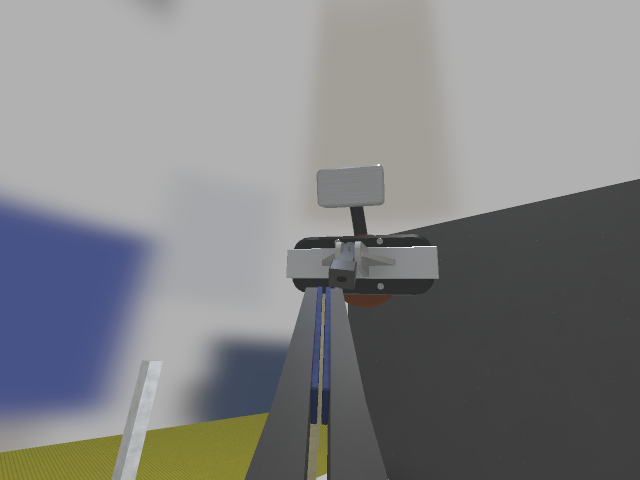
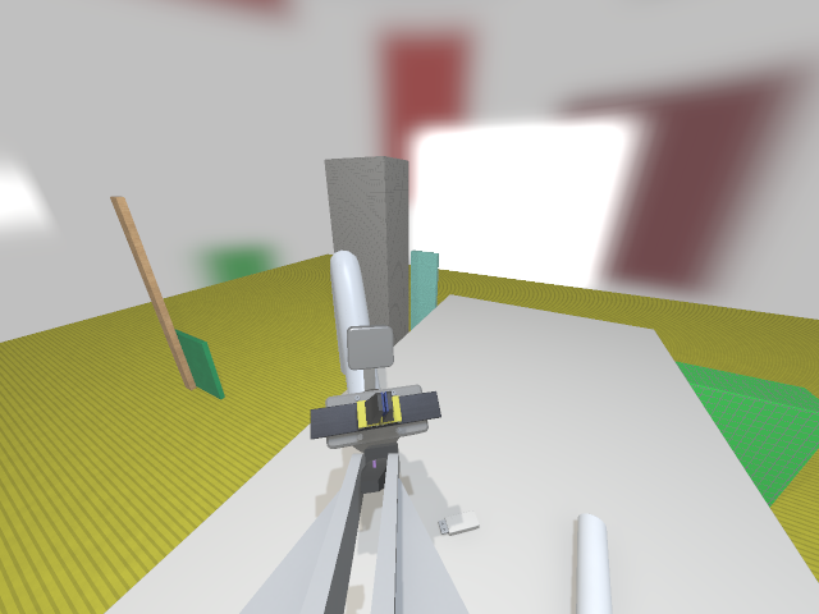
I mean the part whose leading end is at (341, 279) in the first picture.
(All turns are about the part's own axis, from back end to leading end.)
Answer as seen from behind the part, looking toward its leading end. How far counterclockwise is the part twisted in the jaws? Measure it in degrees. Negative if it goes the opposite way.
7
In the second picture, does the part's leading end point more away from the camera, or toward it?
away
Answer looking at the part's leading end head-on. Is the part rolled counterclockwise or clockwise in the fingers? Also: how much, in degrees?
7° clockwise
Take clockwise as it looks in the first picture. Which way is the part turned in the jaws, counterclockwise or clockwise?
clockwise
